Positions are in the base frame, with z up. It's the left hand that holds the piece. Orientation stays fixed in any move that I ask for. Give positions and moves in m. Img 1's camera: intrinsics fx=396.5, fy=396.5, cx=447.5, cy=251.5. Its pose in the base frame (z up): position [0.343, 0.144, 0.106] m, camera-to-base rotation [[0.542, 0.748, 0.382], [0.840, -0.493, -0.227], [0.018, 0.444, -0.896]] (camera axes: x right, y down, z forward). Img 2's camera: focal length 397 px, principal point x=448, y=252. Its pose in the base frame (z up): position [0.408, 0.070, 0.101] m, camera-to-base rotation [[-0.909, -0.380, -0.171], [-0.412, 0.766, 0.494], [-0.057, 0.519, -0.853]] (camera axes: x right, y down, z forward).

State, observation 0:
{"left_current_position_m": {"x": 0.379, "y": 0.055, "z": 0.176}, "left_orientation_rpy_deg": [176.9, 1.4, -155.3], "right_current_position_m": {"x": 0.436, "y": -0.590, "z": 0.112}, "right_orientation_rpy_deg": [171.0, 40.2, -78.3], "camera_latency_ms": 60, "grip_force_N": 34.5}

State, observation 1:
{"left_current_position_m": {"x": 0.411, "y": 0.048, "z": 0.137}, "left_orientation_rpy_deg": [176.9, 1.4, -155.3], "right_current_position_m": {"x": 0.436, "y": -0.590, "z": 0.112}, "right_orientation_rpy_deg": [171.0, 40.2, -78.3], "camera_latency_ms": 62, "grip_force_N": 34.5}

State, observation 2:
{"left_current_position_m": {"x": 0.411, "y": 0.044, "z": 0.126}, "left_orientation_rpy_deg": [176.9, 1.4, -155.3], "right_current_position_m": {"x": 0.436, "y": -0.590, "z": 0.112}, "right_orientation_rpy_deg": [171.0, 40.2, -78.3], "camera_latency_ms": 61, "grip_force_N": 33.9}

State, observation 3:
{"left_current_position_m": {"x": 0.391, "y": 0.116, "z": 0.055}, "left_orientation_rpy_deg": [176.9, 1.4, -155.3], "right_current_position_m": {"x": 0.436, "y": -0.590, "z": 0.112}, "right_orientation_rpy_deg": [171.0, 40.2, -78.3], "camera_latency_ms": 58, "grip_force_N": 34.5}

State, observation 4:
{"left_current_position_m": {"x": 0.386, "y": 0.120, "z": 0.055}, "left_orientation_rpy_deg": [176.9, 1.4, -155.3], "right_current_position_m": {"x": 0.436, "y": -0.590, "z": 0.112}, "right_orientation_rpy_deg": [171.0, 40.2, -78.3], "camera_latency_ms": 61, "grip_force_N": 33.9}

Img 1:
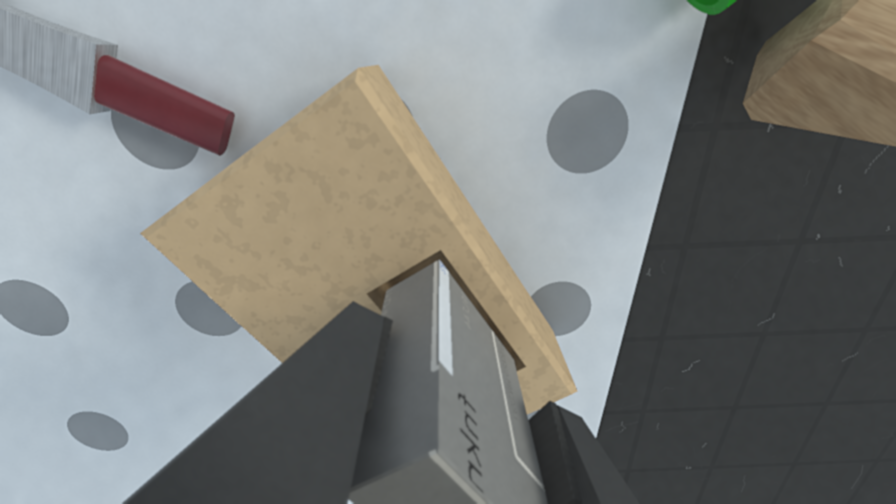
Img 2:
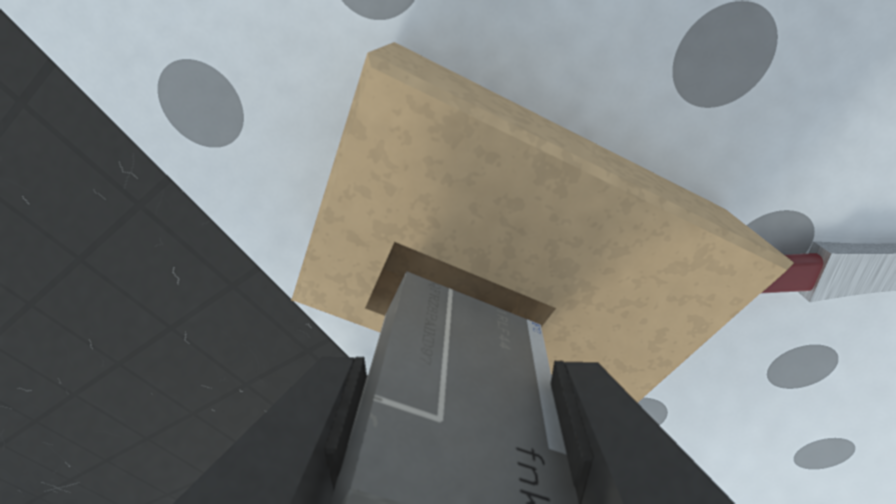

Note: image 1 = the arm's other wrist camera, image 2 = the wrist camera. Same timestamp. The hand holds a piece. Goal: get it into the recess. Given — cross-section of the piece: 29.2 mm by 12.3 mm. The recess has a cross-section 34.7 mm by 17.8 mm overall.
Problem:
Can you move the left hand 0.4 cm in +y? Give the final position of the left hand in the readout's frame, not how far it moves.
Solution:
{"x": 0.386, "y": 0.124, "z": 0.055}
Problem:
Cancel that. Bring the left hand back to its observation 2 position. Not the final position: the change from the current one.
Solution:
{"x": 0.025, "y": -0.076, "z": 0.071}
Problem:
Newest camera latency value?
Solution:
61 ms
